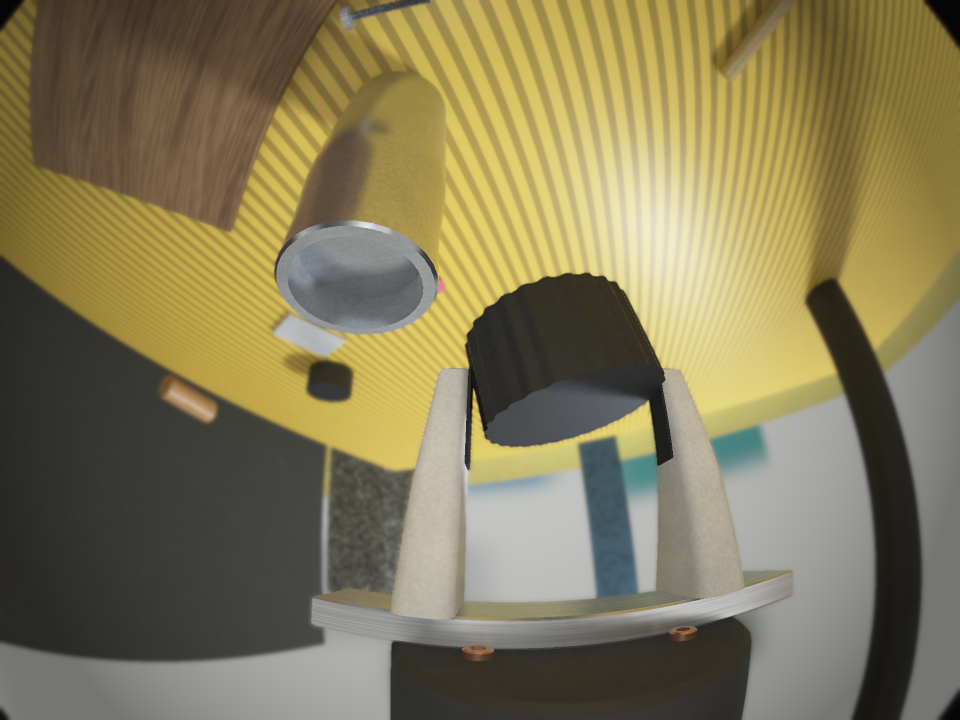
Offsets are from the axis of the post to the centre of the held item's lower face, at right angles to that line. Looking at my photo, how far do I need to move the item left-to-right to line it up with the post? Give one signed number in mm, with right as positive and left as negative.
-42.5 mm
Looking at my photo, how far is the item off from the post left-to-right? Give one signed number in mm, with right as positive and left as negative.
+42.5 mm
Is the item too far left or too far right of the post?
right
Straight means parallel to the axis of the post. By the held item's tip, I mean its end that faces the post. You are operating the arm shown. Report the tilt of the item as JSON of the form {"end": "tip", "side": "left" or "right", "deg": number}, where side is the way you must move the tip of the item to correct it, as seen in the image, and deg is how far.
{"end": "tip", "side": "right", "deg": 7.7}
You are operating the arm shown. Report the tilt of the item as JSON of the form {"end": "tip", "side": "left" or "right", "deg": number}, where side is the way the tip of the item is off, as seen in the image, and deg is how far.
{"end": "tip", "side": "left", "deg": 7.7}
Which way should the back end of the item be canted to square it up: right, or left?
It should be canted left.
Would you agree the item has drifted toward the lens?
No
